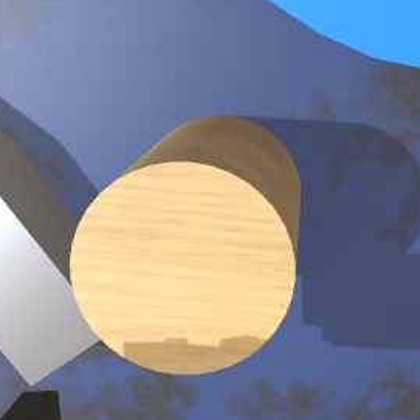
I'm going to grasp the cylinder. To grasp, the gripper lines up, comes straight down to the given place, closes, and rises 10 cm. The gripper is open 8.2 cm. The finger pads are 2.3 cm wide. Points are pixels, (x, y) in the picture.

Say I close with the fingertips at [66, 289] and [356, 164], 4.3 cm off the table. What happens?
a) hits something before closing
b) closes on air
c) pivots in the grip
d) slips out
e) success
e
